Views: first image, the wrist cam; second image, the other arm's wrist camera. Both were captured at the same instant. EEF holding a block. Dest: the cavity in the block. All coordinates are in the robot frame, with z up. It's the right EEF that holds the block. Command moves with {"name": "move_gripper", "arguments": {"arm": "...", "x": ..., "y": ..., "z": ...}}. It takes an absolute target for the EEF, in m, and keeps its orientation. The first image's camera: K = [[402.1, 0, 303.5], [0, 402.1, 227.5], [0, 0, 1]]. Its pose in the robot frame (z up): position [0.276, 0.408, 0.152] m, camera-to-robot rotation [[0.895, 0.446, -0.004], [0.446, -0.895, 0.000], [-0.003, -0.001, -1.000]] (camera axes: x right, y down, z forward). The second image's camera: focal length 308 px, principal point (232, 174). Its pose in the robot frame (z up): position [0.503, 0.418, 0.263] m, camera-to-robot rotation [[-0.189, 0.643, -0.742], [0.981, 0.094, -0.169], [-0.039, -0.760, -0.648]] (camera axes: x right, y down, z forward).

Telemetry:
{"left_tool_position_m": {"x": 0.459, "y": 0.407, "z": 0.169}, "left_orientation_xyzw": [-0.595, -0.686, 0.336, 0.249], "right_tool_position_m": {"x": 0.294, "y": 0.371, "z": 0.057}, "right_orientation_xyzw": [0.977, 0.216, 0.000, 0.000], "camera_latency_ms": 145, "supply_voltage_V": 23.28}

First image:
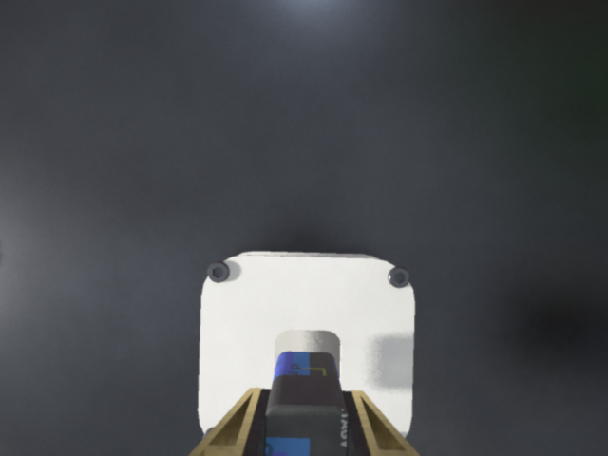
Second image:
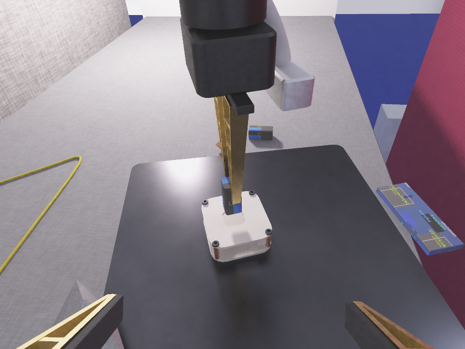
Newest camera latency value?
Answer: 145 ms

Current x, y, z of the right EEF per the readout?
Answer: {"x": 0.294, "y": 0.371, "z": 0.057}

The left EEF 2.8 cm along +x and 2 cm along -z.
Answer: {"name": "move_gripper", "arguments": {"arm": "left", "x": 0.487, "y": 0.407, "z": 0.149}}
